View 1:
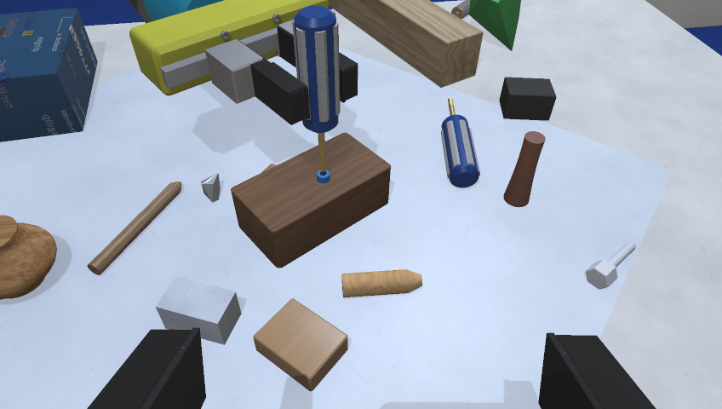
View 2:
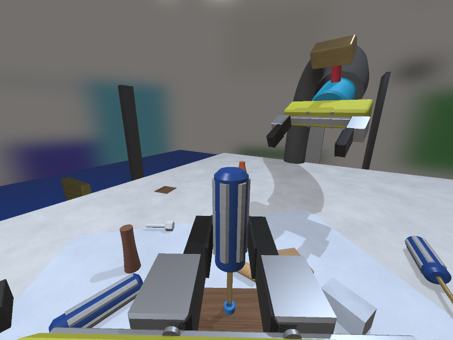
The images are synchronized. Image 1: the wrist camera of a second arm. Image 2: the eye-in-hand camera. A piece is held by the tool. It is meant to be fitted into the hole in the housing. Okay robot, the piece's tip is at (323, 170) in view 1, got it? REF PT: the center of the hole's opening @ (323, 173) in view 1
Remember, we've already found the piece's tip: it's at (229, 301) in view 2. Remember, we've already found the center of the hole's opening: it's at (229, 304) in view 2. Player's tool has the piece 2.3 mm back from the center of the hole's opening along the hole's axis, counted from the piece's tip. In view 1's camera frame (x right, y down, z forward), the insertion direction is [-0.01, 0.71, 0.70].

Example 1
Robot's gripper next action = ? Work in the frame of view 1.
It's lined up and straight, so guide it straight in.
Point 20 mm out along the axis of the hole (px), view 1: (321, 146)
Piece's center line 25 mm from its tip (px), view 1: (321, 136)
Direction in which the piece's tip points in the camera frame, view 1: [-0.01, 0.71, 0.70]
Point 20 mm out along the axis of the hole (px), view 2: (229, 281)
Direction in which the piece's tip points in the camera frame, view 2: [-0.01, 0.96, 0.28]
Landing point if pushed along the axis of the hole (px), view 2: (229, 304)
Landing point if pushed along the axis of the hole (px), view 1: (323, 173)
